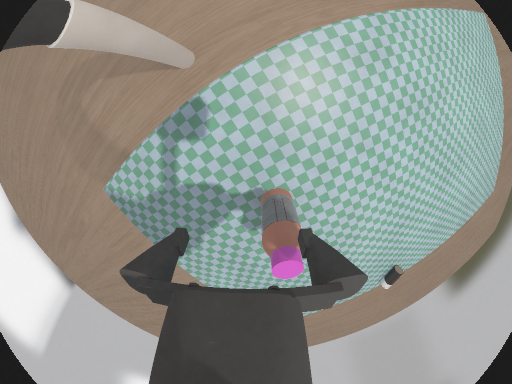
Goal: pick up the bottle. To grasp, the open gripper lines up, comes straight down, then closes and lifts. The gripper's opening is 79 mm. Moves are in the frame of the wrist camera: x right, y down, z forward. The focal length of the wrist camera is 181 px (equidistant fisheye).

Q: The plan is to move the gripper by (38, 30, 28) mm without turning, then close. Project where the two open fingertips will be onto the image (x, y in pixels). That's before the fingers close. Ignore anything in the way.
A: (243, 260) and (329, 256)

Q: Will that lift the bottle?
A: Yes
